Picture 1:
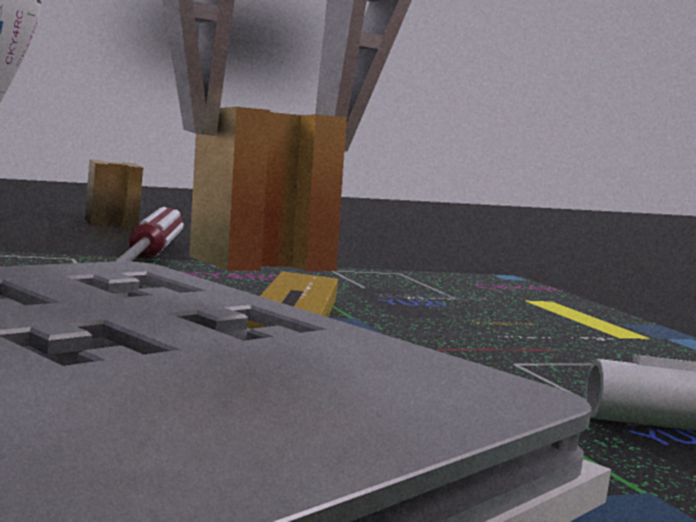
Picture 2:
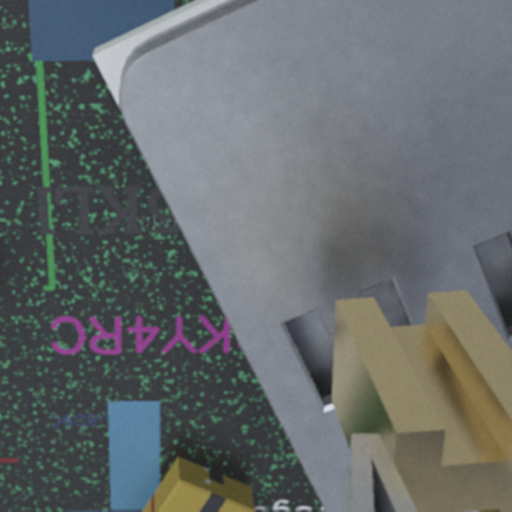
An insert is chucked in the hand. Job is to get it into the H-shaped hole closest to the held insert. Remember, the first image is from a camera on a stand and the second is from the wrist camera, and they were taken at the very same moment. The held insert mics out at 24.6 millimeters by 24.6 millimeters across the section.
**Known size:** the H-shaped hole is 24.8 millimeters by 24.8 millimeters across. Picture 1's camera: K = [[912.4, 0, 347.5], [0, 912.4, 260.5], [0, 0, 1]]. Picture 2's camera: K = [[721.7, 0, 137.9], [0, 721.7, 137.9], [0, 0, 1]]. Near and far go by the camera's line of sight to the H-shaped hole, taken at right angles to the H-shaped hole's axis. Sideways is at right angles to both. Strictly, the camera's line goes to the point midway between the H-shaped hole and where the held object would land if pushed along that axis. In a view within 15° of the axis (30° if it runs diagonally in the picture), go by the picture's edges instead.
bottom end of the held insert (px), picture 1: (261, 263)
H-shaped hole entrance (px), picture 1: (247, 321)
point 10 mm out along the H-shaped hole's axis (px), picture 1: (252, 279)
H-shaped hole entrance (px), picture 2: (358, 347)
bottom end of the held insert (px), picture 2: (396, 347)
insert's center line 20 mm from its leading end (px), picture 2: (438, 425)
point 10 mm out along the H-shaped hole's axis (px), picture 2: (371, 376)
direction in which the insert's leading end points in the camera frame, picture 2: [-0.02, -0.39, 0.92]
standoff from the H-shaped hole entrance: 16 mm
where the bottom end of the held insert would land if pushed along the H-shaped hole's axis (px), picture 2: (372, 303)
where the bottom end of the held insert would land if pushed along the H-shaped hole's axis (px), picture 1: (253, 333)

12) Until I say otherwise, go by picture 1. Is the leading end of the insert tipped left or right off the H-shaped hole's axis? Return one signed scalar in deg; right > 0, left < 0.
+3

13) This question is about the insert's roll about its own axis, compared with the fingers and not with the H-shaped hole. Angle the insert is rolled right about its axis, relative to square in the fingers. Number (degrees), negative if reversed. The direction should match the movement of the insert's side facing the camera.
+4

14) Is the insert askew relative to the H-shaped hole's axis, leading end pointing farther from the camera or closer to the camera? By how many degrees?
3° closer

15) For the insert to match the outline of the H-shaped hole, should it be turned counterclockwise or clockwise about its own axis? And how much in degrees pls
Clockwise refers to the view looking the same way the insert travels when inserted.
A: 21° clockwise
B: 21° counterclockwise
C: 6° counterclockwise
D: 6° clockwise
B

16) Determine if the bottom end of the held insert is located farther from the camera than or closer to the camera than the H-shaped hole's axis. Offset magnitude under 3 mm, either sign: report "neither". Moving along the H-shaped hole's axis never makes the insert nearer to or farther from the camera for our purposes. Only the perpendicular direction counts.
closer
